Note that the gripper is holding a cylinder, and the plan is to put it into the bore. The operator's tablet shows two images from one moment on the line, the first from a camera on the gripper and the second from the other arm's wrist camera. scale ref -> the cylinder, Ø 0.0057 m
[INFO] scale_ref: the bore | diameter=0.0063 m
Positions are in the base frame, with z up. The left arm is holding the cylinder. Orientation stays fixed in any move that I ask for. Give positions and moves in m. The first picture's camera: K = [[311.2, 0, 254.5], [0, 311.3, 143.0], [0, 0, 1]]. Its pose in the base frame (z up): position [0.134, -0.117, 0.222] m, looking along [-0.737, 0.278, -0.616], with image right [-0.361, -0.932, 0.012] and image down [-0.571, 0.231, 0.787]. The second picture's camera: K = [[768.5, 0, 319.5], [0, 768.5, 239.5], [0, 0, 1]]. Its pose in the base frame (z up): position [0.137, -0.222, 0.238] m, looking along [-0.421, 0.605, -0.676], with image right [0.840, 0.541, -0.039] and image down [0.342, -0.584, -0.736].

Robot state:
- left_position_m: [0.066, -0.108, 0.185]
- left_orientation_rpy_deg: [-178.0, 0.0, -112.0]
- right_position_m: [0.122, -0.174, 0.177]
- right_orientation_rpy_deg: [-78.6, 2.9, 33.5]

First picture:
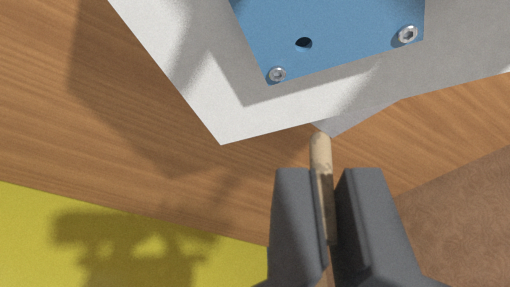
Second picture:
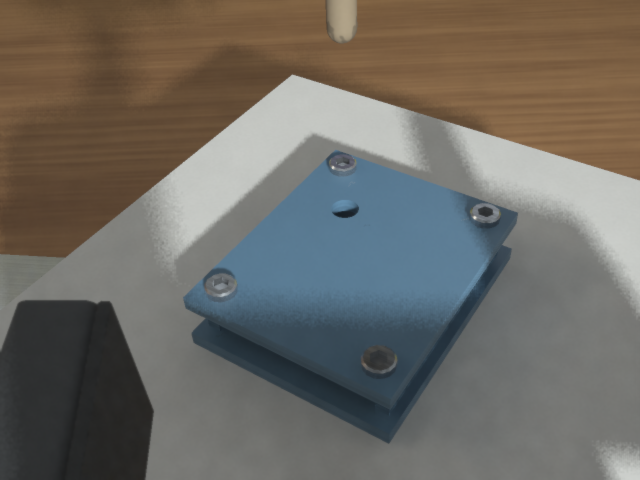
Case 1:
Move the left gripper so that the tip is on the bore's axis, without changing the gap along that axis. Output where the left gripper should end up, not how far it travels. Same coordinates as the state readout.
[0.066, -0.108, 0.185]

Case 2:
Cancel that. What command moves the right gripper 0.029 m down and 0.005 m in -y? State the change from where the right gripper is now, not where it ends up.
[0.000, -0.005, -0.029]
